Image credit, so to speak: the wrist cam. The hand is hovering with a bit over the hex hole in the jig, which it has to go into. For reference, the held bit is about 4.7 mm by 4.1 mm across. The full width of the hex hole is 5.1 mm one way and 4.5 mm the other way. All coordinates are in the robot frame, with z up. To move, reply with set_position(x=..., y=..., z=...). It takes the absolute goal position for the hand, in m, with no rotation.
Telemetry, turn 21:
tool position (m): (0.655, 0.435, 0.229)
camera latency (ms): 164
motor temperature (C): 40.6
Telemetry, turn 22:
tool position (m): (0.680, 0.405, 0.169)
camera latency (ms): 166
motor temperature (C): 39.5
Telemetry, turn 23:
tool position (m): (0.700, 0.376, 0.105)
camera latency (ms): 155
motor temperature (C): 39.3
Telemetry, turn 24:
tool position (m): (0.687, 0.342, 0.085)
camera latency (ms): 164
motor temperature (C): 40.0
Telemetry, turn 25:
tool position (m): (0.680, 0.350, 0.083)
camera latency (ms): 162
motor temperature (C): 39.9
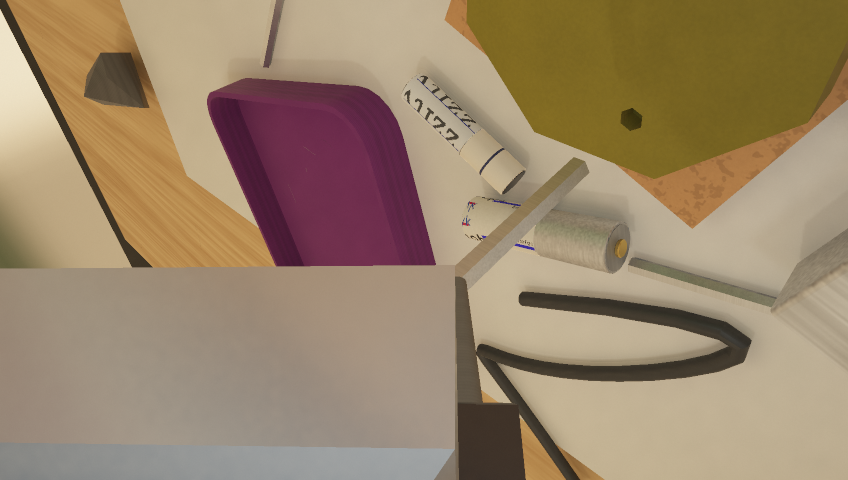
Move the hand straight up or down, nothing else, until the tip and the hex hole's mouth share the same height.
set_position(x=0.680, y=0.350, z=0.063)
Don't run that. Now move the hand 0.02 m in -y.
set_position(x=0.680, y=0.330, z=0.083)
